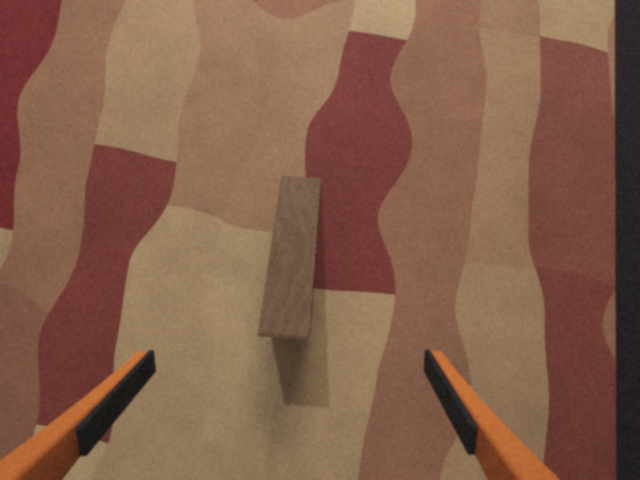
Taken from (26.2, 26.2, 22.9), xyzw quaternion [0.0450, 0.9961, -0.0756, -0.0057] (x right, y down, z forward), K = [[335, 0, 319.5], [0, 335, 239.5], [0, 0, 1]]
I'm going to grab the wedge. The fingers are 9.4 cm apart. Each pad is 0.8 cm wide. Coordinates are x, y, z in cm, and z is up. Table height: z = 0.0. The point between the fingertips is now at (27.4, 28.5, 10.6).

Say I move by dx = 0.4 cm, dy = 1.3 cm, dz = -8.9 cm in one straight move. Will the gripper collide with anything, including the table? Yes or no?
No

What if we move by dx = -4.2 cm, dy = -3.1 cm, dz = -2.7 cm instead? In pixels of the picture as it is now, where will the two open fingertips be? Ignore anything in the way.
(278, 267) and (489, 267)

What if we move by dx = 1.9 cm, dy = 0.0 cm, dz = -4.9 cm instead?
(164, 343) and (354, 343)

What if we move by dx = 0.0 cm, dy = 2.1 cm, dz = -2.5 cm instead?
(185, 399) and (411, 399)

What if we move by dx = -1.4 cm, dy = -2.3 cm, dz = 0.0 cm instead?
(193, 290) and (453, 290)

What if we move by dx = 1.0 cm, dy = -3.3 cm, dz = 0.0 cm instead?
(125, 268) and (383, 268)

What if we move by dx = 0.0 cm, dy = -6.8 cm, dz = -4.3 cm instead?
(194, 203) and (378, 204)

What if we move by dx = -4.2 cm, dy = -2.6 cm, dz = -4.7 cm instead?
(283, 280) and (469, 280)
